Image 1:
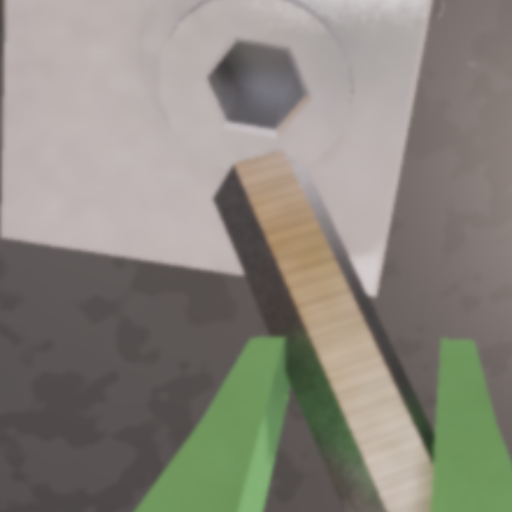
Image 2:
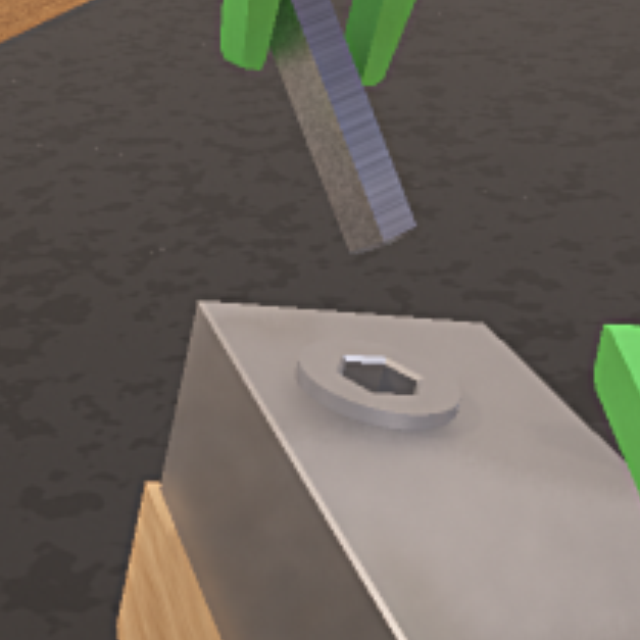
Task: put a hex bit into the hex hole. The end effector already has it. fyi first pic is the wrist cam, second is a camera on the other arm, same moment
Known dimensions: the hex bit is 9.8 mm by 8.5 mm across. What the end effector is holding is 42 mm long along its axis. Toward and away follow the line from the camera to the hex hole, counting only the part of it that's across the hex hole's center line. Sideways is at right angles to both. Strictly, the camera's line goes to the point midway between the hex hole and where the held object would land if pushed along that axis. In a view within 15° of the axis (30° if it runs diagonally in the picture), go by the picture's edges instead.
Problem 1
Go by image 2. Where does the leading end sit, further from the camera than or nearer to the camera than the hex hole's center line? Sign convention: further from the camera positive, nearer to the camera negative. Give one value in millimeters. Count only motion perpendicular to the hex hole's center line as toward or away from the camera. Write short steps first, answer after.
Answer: Image 2: leading end at (383, 241), hex hole at (379, 374)
Image 1: leading end at (259, 180), hex hole at (255, 88)
Let g be the gap along the axis, d the offset away from image 2's camera, and s the offset to the right in image 2
s ≈ -3.6 mm
In image 2 it looks 15.7 mm out along the axis: 0.92 g + 0.39 d = 15.7
In image 1 it looks 8.3 mm out along the axis: 0.36 g + 0.9 d - 0.26 s = 8.3
Solving: g = 16.4 mm, d = 1.6 mm
Answer: 1.6

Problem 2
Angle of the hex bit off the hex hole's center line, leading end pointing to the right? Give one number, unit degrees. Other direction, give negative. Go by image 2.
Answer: 35

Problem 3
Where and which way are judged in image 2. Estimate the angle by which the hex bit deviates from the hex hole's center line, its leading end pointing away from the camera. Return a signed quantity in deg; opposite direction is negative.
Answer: -8

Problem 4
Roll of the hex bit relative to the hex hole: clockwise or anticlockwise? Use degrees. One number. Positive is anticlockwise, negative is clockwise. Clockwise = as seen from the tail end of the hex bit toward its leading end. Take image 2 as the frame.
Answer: 13

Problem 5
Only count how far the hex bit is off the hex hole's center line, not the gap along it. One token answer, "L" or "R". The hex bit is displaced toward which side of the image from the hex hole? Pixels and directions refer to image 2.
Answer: L

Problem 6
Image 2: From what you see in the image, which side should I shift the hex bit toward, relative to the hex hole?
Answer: The right
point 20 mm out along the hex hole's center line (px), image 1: (231, 161)
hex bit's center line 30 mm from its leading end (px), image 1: (374, 435)
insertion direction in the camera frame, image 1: [-0.05, -0.49, 0.87]
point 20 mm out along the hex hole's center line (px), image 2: (419, 224)
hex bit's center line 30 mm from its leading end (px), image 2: (293, 7)
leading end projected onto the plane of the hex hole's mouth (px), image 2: (352, 362)
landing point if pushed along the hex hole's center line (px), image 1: (275, 118)

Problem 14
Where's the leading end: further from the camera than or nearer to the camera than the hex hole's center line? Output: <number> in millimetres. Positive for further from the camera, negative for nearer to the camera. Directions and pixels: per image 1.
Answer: 2.6
